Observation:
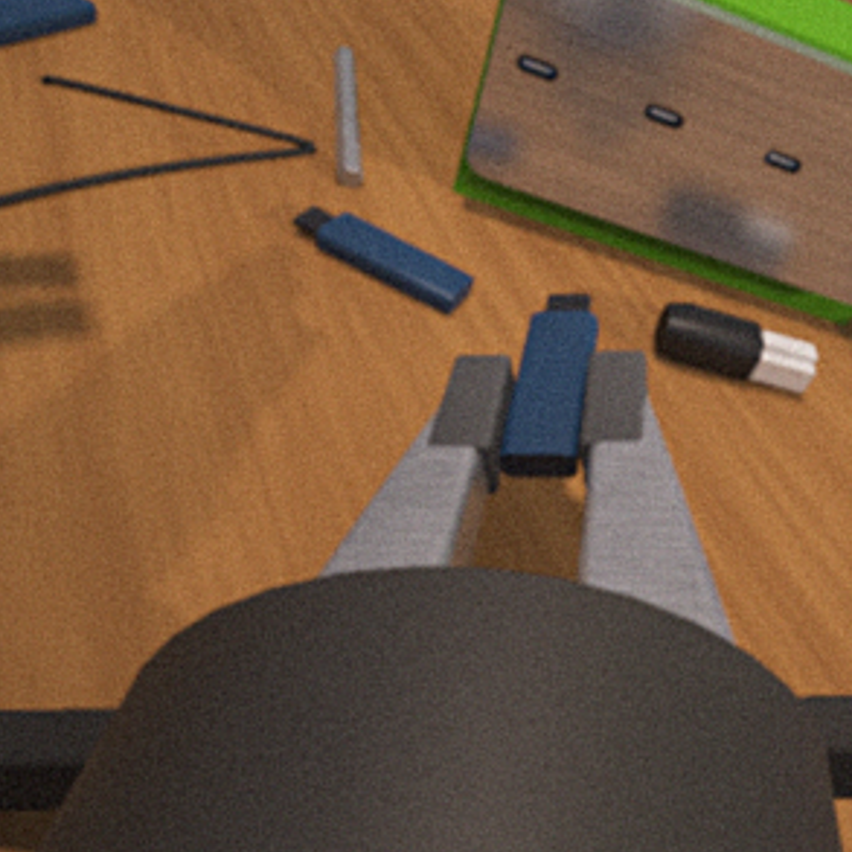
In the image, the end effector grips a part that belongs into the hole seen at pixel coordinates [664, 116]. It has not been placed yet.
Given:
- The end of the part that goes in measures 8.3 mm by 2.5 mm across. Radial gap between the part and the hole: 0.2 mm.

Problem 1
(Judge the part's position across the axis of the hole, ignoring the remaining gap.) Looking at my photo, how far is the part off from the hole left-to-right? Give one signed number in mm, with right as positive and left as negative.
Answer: -15 mm

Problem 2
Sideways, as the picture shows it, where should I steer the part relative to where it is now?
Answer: Further right

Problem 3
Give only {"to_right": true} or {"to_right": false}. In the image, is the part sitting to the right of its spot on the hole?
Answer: {"to_right": false}

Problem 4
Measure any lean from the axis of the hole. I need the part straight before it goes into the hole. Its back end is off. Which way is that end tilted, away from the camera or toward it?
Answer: Away from the camera.

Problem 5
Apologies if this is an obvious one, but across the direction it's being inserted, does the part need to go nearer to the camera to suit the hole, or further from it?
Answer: nearer

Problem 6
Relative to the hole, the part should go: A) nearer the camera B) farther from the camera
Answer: A

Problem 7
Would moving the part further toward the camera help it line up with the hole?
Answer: Yes

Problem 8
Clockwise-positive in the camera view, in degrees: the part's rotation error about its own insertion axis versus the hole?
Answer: -23.1°
